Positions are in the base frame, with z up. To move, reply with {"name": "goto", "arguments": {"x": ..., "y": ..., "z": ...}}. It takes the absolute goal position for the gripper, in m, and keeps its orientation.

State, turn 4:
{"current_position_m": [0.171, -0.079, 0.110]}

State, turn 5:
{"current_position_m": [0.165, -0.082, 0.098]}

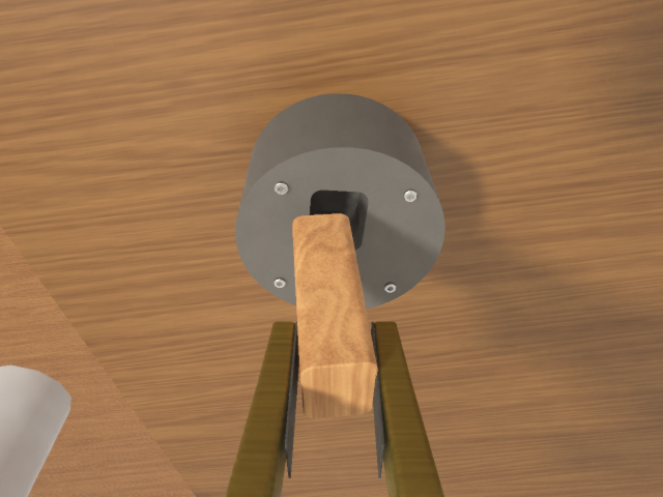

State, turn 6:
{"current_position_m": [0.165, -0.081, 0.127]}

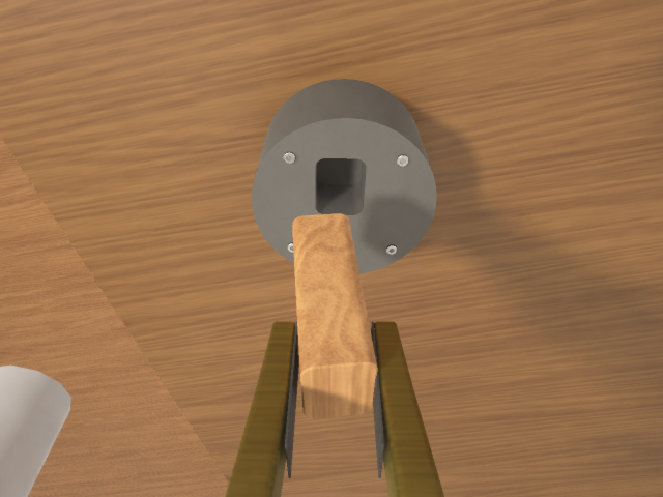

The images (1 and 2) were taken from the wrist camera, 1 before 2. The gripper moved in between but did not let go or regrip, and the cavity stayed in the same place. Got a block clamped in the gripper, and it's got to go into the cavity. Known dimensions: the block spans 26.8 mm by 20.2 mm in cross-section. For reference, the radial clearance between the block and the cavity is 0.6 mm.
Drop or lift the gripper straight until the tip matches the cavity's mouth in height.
{"name": "goto", "arguments": {"x": 0.165, "y": -0.081, "z": 0.088}}
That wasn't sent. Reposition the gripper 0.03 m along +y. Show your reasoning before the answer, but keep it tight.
Now at [0.165, -0.081, 0.127]
Move by [0.000, 0.030, 0.000]
x: 0.165 + 0.000 = 0.165
y: -0.081 + 0.030 = -0.051
z: 0.127 + 0.000 = 0.127
So: {"name": "goto", "arguments": {"x": 0.165, "y": -0.051, "z": 0.127}}
